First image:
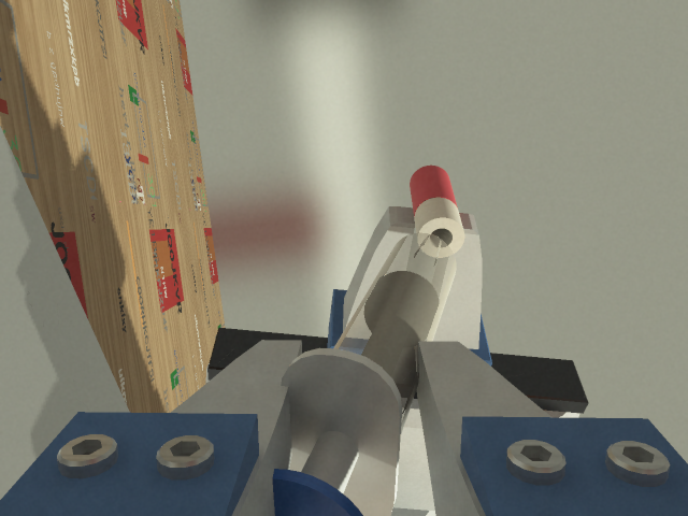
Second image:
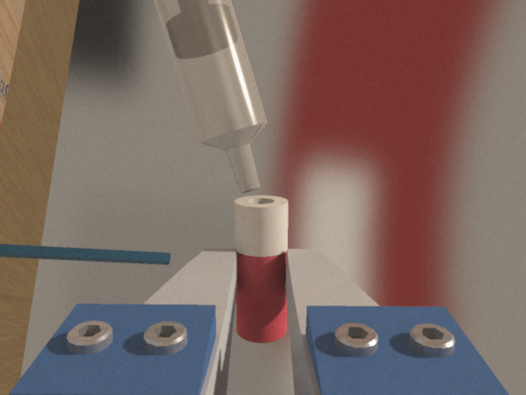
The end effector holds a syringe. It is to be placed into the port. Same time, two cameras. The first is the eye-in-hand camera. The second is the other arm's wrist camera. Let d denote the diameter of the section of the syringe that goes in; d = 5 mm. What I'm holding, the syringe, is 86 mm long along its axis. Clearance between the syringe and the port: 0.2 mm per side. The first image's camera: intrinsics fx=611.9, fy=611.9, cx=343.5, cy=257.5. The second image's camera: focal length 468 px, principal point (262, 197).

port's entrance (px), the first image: (441, 238)
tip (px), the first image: (432, 242)
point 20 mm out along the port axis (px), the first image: (451, 288)
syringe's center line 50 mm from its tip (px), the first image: (378, 360)
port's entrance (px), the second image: (261, 200)
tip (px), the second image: (250, 190)
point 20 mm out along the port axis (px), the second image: (261, 101)
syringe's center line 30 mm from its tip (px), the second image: (206, 45)
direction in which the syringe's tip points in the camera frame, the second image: [0.29, 0.95, 0.10]
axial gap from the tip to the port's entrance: 2.2 mm
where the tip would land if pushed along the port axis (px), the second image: (250, 201)
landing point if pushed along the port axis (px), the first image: (431, 237)

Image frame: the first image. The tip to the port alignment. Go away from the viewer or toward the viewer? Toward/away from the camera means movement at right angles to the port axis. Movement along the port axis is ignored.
away

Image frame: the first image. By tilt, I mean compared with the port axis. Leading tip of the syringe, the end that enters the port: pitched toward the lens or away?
Away

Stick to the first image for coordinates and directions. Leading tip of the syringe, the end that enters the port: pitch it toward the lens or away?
Toward the lens

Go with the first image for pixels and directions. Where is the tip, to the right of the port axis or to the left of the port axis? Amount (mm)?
left, 2.1 mm

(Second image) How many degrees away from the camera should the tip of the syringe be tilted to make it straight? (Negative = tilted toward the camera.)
6.7°
